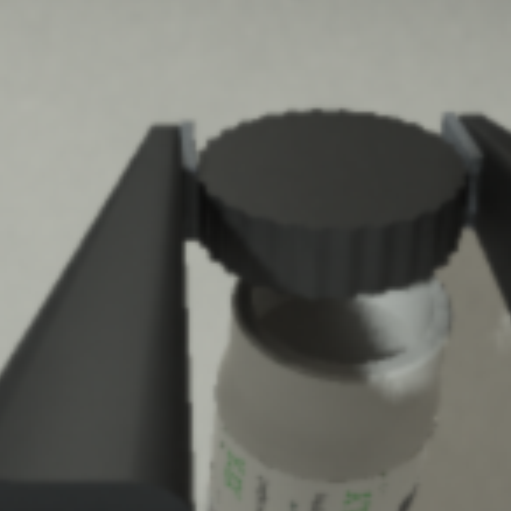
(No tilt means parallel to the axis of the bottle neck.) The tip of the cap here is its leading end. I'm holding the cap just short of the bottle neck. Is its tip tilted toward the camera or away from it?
Toward the camera.

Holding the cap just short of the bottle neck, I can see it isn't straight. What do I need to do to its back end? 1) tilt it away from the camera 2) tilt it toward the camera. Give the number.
2

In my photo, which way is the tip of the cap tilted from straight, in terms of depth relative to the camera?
Toward the camera

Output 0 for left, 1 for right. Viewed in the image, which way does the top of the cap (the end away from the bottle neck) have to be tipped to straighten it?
1

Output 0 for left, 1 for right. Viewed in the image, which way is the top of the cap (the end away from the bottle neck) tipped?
0

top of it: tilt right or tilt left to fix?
right

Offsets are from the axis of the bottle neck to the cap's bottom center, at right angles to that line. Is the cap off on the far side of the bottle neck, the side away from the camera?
Yes

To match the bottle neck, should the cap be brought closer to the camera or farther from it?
Closer

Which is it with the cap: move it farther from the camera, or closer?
Move it closer to the camera, 6.9 mm.

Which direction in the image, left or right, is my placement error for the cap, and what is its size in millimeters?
Left, 4.2 mm
